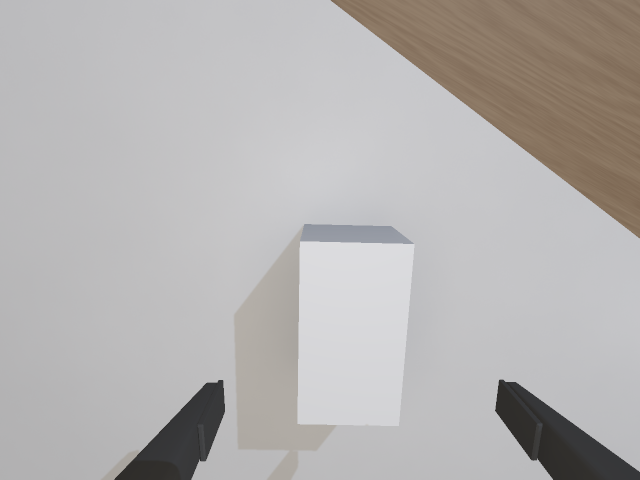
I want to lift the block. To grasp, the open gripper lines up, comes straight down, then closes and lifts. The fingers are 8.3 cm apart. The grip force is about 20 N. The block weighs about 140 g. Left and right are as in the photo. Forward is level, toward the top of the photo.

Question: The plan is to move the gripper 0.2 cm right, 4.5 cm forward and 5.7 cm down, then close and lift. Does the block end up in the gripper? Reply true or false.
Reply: false

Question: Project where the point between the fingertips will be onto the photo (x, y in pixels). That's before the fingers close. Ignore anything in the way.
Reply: (352, 220)

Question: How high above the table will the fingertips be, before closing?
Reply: 2.3 cm

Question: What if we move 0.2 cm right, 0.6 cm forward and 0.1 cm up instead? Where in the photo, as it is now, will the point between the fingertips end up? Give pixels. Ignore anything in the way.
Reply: (368, 379)

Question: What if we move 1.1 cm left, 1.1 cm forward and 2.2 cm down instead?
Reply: (324, 329)

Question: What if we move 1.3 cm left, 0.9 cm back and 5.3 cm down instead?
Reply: (317, 337)

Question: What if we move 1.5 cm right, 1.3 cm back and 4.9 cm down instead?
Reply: (379, 348)
